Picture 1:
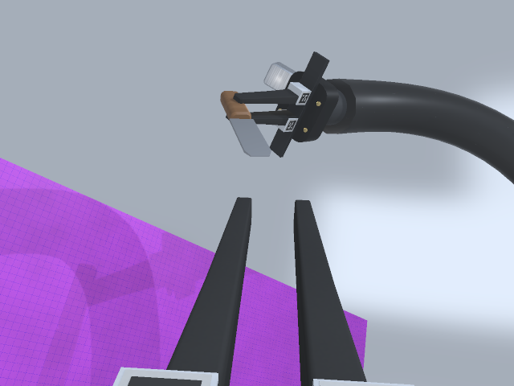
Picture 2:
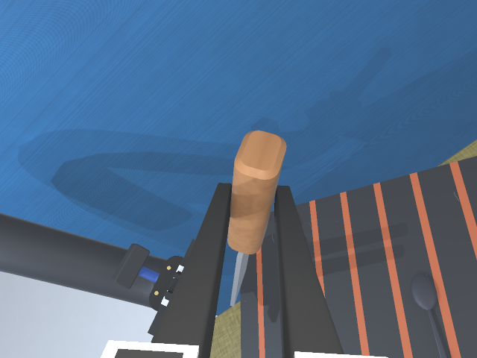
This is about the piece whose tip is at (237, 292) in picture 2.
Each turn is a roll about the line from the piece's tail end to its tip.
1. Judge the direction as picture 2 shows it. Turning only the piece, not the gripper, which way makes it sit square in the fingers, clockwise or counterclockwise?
counterclockwise
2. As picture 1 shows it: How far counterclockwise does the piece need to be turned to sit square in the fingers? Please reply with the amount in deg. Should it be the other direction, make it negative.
-14
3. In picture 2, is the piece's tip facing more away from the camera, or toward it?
away
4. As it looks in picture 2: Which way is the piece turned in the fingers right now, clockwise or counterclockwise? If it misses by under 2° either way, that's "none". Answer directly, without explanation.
clockwise
